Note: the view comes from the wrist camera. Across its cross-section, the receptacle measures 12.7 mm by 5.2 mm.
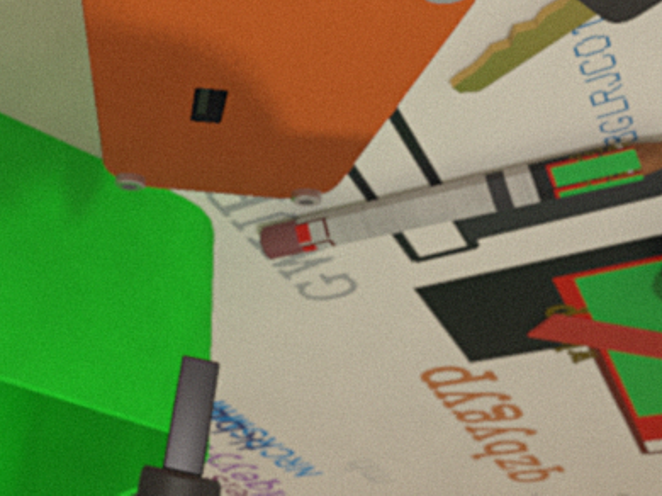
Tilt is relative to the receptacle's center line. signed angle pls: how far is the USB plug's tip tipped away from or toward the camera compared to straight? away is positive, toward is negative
+3°
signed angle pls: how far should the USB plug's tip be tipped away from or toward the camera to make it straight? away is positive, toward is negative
-3°
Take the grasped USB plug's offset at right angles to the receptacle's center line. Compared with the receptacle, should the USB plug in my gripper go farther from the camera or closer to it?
It should go farther from the camera.
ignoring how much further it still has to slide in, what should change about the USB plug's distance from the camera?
make it farther
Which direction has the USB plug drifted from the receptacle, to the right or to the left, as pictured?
It has drifted to the right.
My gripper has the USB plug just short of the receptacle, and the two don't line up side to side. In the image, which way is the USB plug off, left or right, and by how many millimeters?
Right, 0.8 mm
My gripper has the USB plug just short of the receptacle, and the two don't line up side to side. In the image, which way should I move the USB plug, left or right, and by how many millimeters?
Left, 0.8 mm
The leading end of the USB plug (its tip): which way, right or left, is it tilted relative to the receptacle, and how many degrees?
Right, 7°
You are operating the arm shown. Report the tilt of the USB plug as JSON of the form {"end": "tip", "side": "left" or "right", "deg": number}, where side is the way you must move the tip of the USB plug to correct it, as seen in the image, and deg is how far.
{"end": "tip", "side": "left", "deg": 7}
